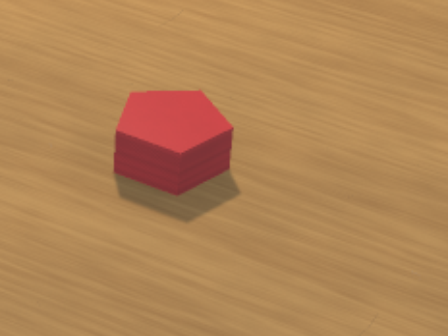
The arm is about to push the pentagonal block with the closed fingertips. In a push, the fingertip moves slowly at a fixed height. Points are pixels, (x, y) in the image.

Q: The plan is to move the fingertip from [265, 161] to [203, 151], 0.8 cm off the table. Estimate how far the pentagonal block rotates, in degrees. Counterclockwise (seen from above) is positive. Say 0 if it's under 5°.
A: 0
